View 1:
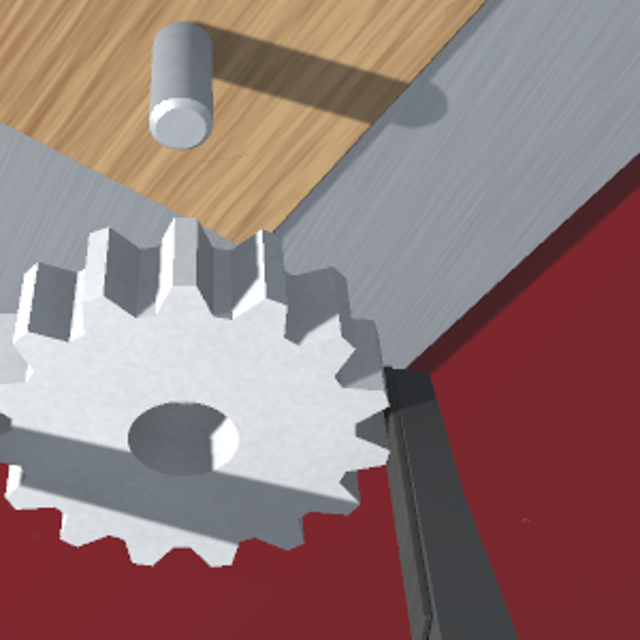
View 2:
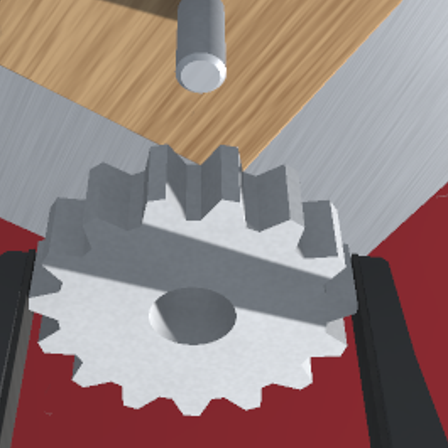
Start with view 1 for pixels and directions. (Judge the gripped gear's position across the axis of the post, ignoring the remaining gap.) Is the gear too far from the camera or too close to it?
Too far from the camera, by 0.9 mm.
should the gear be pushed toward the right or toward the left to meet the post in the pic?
toward the left
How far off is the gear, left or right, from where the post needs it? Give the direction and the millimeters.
0.9 mm right
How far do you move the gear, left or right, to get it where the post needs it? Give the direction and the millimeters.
0.9 mm left
